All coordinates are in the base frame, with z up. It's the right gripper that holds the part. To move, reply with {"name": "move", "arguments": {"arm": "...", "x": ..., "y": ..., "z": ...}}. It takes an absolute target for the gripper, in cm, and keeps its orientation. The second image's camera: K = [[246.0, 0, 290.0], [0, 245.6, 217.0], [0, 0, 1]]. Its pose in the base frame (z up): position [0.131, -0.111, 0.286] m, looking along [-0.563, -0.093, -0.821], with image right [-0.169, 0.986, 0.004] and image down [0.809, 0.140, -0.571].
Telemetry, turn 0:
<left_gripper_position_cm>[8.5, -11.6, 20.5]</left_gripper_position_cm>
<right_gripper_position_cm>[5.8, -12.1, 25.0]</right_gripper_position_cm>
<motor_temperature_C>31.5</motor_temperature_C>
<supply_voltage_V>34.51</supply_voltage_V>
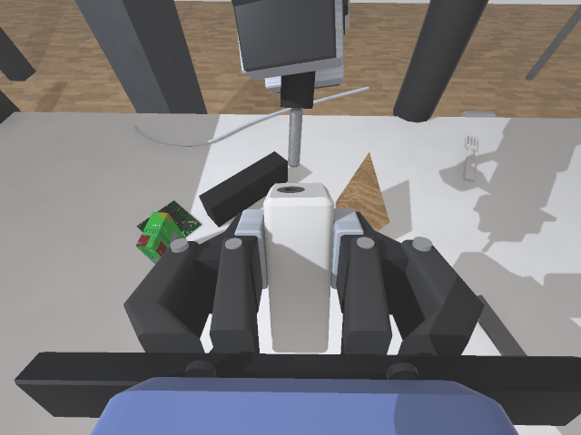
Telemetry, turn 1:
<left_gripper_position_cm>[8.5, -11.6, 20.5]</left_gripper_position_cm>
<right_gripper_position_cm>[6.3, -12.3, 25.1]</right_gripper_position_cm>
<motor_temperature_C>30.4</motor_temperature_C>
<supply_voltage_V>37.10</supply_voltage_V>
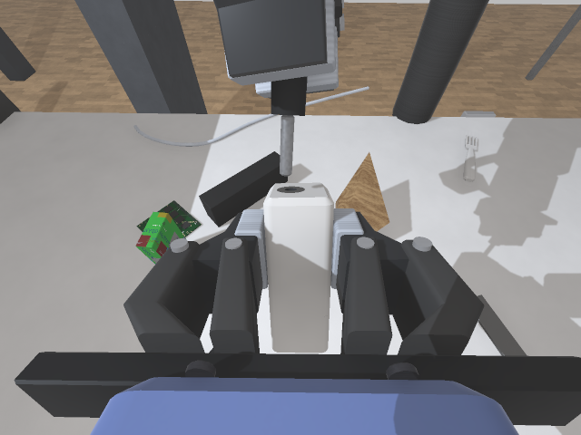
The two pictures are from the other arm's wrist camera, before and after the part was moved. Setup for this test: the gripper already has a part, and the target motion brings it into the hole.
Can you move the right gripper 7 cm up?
{"name": "move", "arguments": {"arm": "right", "x": 6.3, "y": -12.3, "z": 32.1}}
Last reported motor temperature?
30.4 C
